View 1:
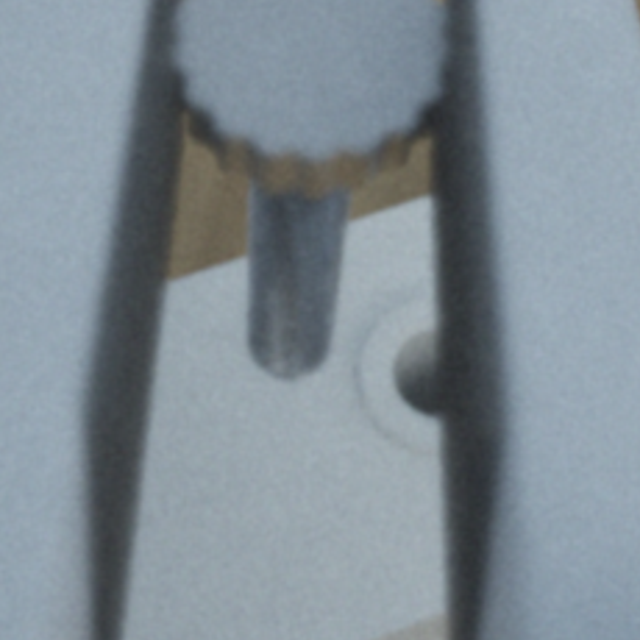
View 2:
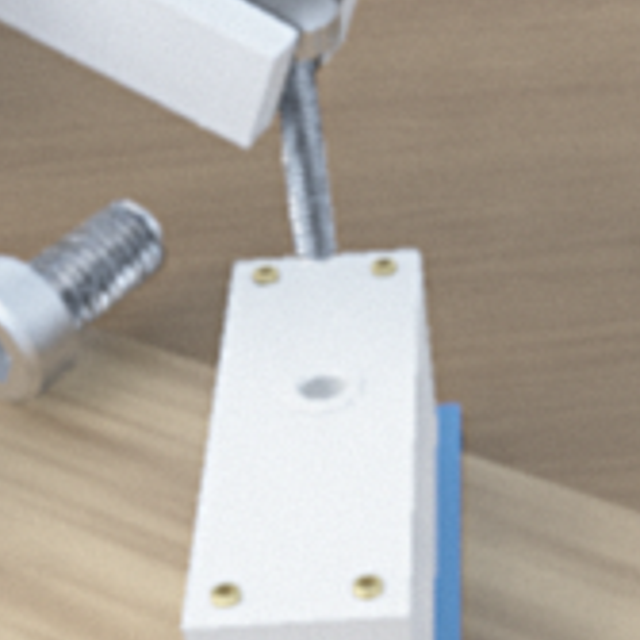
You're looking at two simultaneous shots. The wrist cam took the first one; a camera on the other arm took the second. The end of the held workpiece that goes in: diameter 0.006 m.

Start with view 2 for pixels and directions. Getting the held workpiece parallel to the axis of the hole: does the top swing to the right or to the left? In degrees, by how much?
1.2 degrees left

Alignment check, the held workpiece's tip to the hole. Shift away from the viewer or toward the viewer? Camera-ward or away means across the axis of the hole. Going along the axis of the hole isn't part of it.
toward

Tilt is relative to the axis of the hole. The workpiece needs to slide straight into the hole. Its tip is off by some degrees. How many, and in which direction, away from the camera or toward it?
1.7 degrees, away from the camera.

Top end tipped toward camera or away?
toward
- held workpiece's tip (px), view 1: (289, 341)
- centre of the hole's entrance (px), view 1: (440, 369)
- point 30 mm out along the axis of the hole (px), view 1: (475, 199)
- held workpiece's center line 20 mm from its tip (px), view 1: (299, 207)
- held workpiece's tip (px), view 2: (316, 254)
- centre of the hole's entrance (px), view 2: (322, 384)
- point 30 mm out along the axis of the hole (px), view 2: (296, 211)
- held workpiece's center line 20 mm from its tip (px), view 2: (302, 136)
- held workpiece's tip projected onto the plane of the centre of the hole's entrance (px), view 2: (328, 339)
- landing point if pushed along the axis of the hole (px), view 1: (286, 417)
